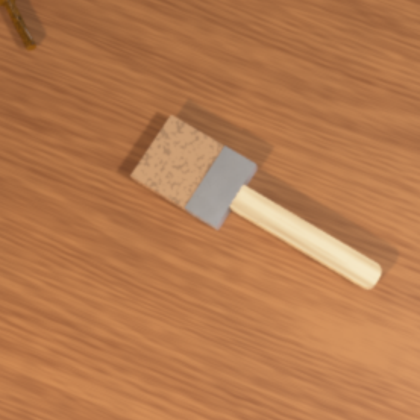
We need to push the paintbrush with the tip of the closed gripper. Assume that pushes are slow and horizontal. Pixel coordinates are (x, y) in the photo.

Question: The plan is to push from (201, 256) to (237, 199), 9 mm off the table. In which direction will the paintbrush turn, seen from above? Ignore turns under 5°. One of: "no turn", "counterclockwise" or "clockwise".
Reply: no turn
